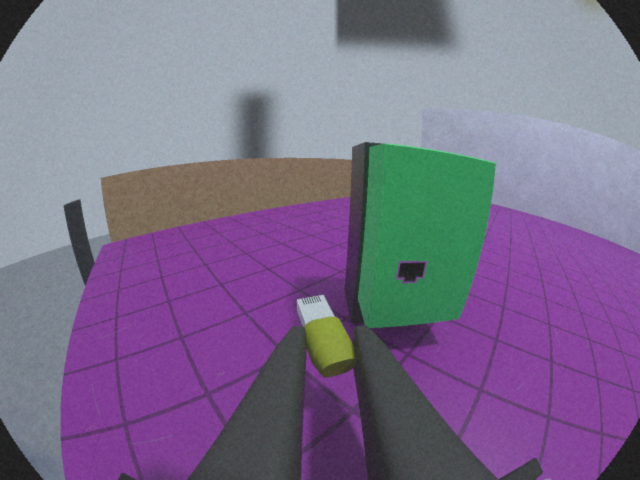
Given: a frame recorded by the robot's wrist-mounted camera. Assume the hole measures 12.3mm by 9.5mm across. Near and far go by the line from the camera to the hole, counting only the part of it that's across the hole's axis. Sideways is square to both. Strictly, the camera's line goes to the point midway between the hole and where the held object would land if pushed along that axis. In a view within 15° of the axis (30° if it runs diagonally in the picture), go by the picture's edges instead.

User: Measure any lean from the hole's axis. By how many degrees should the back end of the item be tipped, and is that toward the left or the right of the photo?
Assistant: 14°, toward the left.
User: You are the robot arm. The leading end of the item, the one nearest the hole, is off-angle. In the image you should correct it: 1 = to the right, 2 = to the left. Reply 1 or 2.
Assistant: 1
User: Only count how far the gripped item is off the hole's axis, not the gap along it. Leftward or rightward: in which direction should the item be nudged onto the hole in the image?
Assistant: Rightward
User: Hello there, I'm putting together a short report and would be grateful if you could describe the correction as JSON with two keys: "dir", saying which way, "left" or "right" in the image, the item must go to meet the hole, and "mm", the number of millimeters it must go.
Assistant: {"dir": "right", "mm": 46.5}
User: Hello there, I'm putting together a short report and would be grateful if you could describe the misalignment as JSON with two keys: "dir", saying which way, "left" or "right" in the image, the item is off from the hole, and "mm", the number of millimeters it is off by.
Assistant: {"dir": "left", "mm": 46.5}
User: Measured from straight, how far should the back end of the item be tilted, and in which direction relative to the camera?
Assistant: 13°, toward the camera
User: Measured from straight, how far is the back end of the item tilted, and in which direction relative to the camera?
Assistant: 13°, away from the camera
